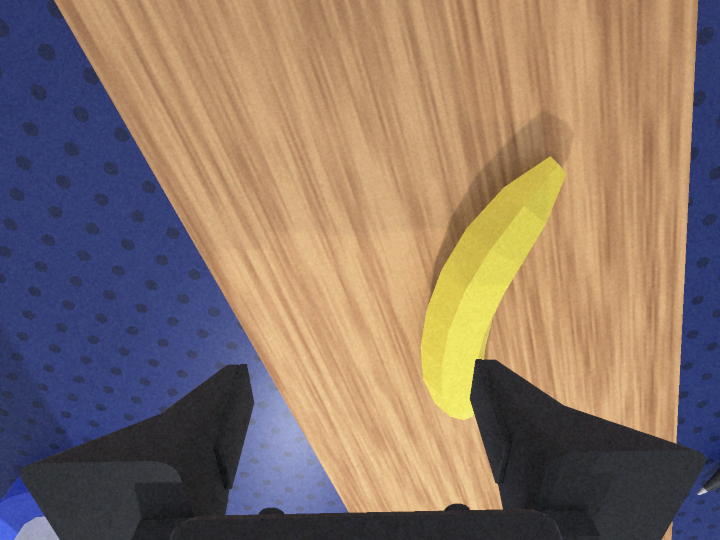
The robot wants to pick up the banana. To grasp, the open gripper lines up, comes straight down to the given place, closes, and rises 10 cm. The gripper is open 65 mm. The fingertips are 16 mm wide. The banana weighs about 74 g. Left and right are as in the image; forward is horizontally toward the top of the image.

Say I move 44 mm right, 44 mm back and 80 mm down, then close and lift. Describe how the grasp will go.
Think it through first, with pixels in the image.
Open fingertips: (382, 333) and (510, 330)
Their height above the table: 8 mm
Way in: clear.
The fingers overlap it by 20 mm from their tips.
Width at the pads: 33 mm
Once gripped, the pads press on it head-on.
Weight: about 74 g
Center of mass: (471, 313), 18 mm horizontally from the middle of where it's gripped
The pads can hold that.
Answer: It's held firmly, and lifts cleanly.

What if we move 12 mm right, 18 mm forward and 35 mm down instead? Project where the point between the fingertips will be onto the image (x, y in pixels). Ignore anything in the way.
(394, 268)

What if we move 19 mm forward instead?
(361, 328)

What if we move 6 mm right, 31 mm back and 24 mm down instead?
(377, 397)

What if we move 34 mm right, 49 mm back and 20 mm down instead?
(446, 437)

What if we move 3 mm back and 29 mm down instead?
(360, 329)

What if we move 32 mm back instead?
(361, 453)

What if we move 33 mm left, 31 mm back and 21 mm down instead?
(271, 405)
